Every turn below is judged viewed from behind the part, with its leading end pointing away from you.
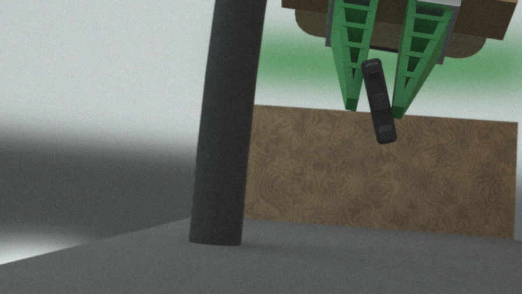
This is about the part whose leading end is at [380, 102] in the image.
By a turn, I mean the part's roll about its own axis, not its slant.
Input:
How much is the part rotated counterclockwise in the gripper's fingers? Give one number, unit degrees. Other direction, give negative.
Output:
-23

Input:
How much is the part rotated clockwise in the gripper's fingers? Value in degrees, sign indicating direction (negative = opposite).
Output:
23
